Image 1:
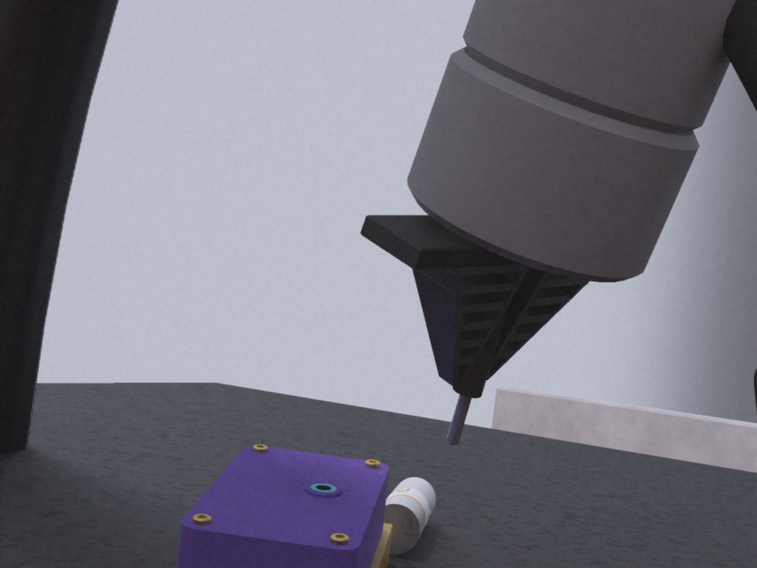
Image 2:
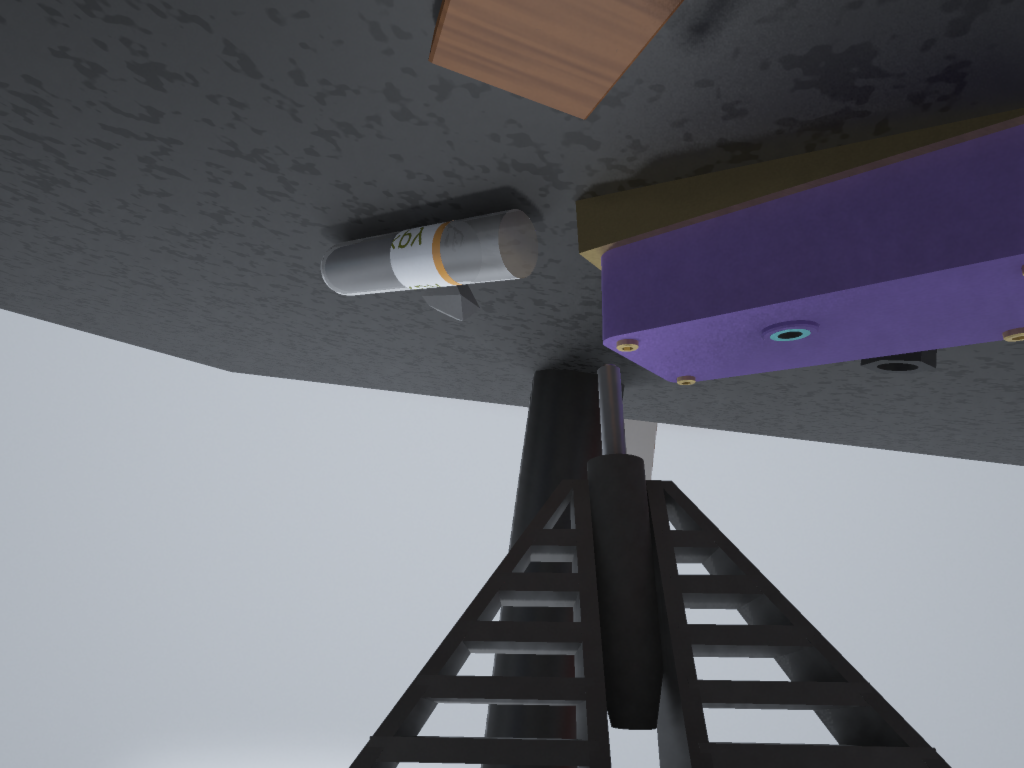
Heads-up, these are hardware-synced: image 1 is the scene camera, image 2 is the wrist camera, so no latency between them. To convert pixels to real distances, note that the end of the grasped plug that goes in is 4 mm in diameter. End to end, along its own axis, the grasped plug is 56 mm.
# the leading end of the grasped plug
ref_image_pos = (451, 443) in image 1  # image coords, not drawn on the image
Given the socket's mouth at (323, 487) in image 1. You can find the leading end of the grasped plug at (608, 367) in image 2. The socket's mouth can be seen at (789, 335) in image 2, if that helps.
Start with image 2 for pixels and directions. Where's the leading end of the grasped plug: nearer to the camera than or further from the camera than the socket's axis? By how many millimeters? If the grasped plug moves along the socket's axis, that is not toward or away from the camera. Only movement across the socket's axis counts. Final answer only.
nearer, 27.1 mm

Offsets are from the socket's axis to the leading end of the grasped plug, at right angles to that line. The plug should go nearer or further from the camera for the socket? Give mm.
Further, 27.1 mm.

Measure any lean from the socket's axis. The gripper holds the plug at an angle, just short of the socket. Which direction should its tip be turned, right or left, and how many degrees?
Right, 4.3 degrees

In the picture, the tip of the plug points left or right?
left

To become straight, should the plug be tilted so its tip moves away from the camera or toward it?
It should be tilted so its tip moves toward the camera.

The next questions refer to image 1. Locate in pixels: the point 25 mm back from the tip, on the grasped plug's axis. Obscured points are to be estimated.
(473, 371)

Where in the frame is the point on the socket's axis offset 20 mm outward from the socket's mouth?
(329, 422)

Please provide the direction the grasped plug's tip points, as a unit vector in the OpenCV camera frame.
[-0.24, 0.93, 0.28]

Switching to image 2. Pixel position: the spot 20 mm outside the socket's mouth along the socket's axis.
(800, 428)

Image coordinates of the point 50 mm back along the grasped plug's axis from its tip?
(630, 680)

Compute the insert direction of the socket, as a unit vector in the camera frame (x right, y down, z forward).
[0.02, -0.97, 0.25]

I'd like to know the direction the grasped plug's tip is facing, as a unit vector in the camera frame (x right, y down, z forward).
[0.01, -0.90, 0.44]

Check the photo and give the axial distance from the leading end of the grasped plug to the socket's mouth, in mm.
12.0 mm

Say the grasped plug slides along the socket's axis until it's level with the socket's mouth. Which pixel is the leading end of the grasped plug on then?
(607, 305)

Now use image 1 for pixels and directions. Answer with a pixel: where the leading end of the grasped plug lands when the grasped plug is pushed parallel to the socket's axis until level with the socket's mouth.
(447, 480)
